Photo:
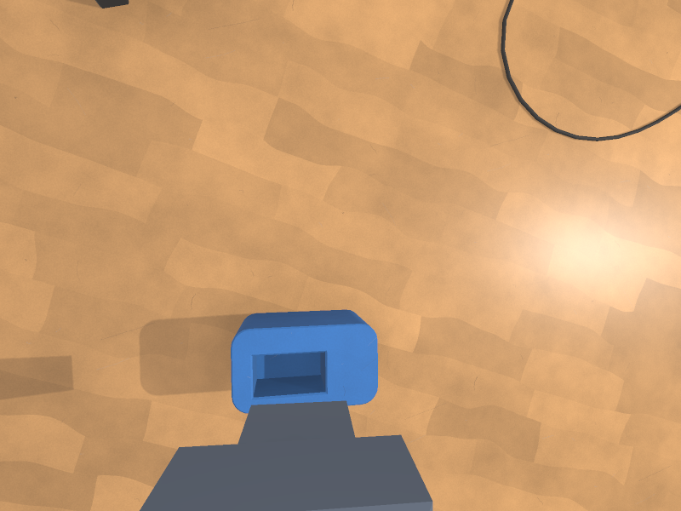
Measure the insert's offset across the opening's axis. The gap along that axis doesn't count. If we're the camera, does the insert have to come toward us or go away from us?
away from us
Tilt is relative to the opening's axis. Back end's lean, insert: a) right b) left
b
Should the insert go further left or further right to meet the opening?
left
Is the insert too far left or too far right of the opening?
right
